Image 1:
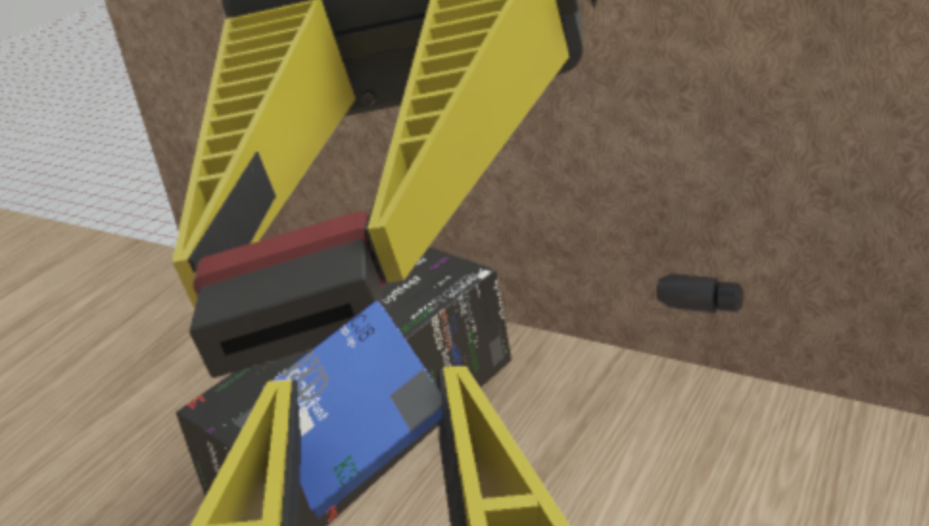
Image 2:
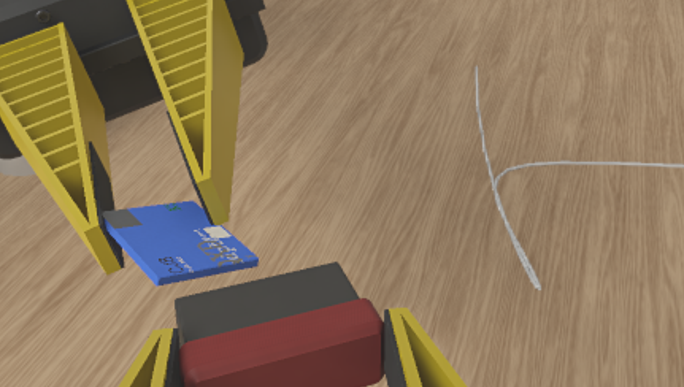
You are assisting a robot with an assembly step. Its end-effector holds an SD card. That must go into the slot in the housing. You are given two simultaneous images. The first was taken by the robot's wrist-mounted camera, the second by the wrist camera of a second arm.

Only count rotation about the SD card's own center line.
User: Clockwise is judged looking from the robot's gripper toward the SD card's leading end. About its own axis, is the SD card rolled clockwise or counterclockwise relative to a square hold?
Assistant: Counterclockwise
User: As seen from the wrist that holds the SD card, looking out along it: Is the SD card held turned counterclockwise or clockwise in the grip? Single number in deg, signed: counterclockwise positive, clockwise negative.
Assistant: +30
